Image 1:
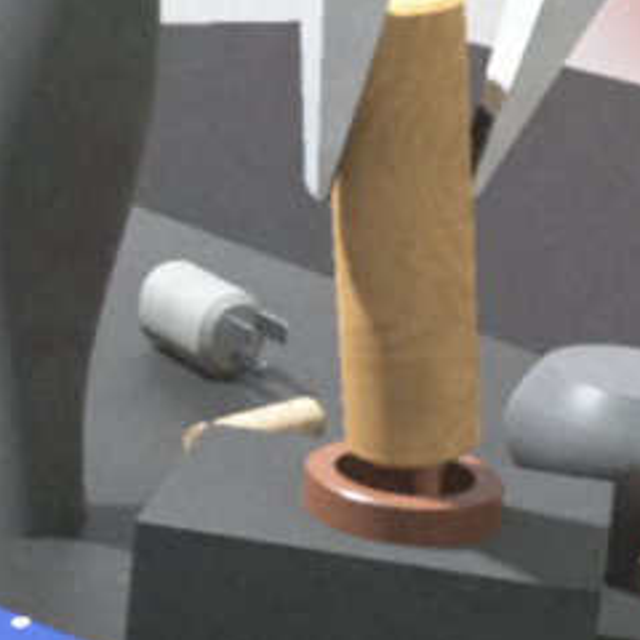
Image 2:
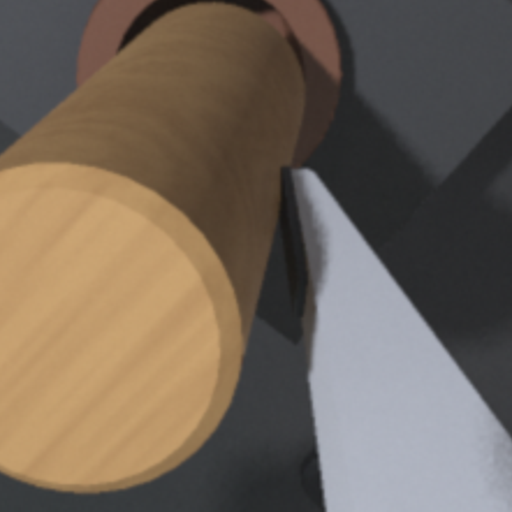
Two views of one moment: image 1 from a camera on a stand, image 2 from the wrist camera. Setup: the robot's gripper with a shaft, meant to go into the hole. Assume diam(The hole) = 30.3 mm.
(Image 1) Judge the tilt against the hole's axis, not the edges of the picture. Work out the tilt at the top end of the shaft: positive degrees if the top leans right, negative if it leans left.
-8.8°
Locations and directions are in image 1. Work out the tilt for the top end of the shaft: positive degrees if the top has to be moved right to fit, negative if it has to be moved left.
+8.8°
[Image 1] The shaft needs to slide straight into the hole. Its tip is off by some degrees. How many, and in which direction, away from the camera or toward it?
5.1 degrees, away from the camera.
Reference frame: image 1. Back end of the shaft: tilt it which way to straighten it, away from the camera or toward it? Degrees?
Away from the camera, 5.1°
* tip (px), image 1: x=412, y=444
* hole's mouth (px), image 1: x=405, y=471
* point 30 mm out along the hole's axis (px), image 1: x=422, y=334
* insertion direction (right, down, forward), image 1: [-0.11, 0.96, 0.25]
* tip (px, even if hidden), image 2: x=213, y=93
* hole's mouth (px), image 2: x=208, y=78
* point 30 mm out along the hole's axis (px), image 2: x=219, y=124
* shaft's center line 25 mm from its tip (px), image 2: x=189, y=131
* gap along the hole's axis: 6 mm
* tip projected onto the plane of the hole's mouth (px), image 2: x=211, y=84
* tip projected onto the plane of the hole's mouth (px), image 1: x=409, y=473
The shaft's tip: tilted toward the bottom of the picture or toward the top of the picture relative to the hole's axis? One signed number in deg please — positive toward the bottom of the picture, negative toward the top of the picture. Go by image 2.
0.6
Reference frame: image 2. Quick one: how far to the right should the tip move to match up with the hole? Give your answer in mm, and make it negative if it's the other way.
0
